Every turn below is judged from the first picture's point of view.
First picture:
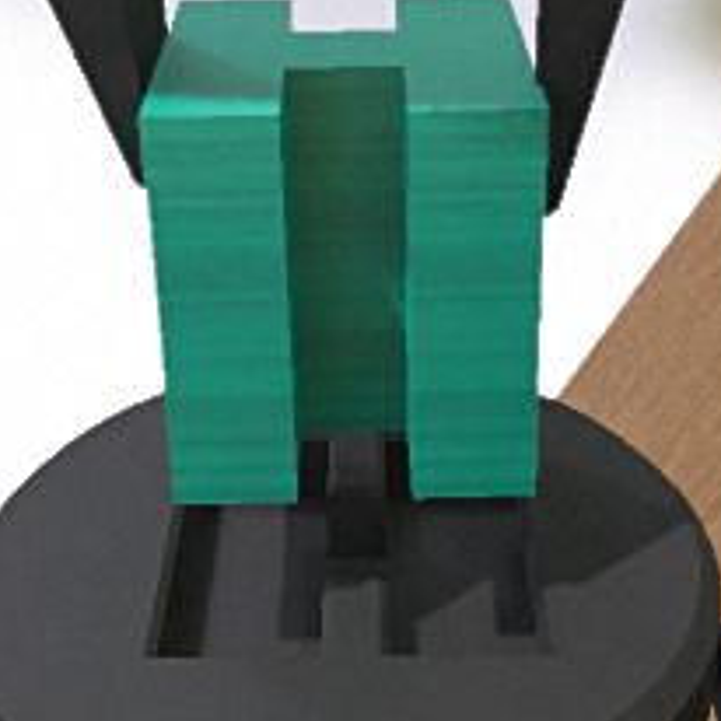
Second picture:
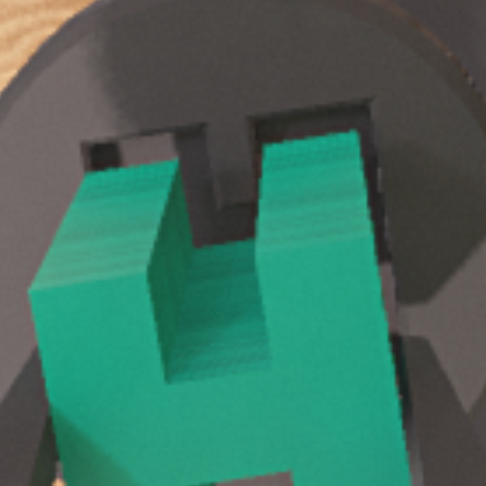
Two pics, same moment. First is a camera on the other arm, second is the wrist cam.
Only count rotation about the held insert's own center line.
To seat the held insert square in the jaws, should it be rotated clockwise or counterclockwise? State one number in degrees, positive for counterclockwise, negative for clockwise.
-10
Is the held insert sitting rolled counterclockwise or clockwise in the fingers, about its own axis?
Counterclockwise
